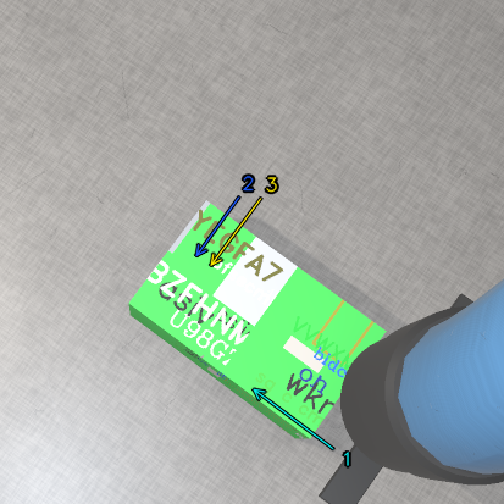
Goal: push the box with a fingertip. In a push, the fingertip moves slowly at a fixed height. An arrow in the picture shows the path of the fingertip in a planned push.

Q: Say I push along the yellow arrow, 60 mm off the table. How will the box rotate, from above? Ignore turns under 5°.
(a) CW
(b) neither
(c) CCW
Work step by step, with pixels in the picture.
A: The push goes from [260, 198] to [211, 264].
In the picture, it goes mostly down.
The center of mass is at [252, 322]. Projected to the push's height, it's at [256, 318].
The push's line passes left of the center of mass.
Pushing down, left of the center of mass, turns it counterclockwise.
Answer: c
